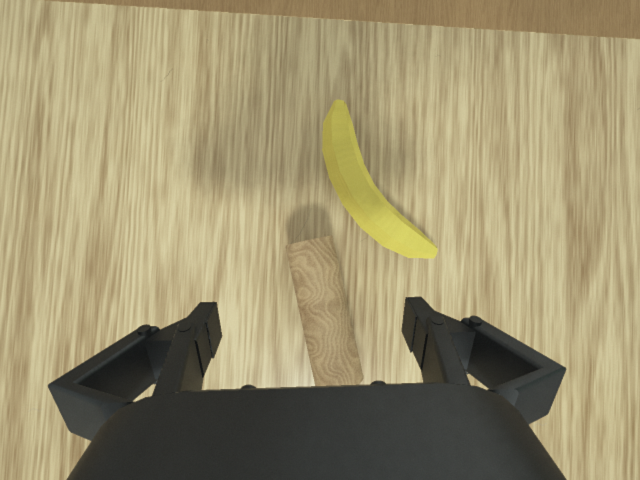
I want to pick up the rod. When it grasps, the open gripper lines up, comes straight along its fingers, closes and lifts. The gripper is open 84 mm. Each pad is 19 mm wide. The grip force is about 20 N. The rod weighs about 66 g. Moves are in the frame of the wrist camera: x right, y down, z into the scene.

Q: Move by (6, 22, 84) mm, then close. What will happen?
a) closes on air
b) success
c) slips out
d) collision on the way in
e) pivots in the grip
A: b

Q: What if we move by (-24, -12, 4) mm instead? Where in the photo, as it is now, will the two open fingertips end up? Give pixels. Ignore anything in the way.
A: (169, 291) and (349, 287)

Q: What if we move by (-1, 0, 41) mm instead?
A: (240, 301) and (382, 297)
